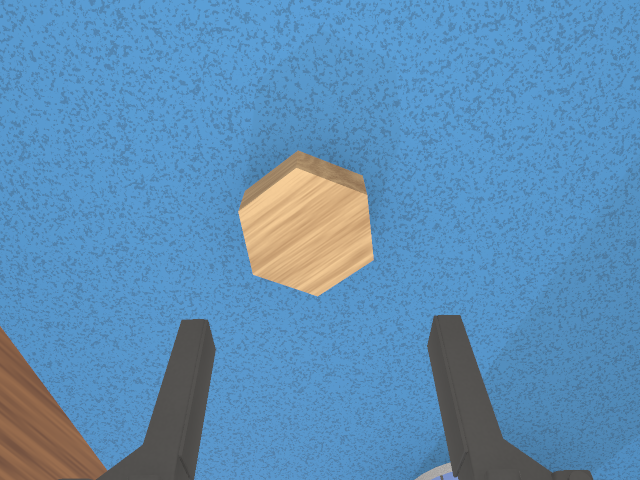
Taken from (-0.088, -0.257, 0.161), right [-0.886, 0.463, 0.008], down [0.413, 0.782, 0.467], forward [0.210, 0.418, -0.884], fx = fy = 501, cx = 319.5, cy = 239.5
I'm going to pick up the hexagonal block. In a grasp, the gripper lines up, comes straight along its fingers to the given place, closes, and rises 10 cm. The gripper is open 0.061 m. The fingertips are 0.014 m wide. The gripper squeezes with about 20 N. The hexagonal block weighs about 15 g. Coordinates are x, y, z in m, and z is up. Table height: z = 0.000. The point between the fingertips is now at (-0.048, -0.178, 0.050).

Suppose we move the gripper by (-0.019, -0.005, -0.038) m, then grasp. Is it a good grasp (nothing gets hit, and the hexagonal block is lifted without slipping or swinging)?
No.
